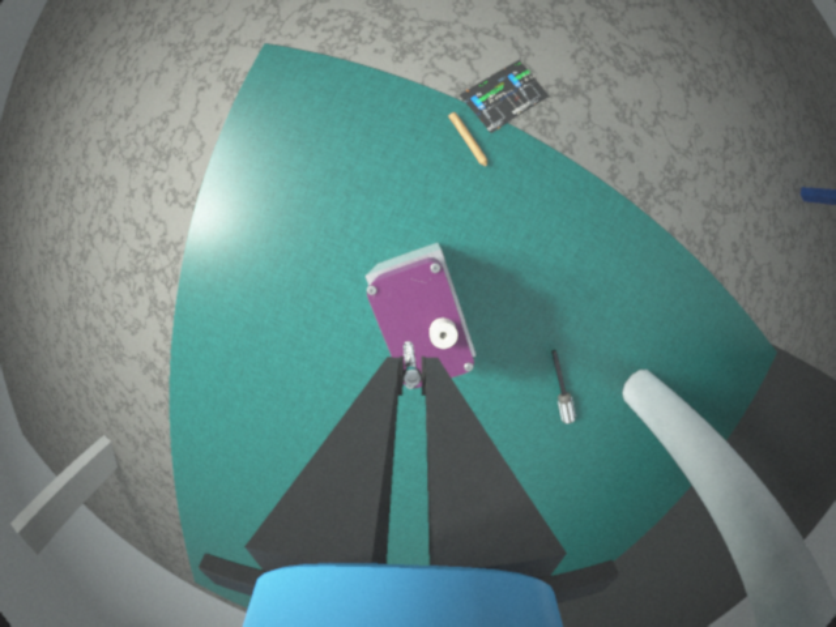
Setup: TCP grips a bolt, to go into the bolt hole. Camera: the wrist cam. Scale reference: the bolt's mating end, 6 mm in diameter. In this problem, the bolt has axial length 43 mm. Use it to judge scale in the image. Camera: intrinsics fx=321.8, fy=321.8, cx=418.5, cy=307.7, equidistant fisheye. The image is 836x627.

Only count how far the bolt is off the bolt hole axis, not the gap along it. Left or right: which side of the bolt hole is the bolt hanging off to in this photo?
left

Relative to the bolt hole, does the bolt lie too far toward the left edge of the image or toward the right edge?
It lies too far toward the left edge.

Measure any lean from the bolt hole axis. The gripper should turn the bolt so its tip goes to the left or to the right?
So the tip goes to the right.

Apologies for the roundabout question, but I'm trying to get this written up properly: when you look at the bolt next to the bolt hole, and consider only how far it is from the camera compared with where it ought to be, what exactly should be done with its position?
Move it farther from the camera
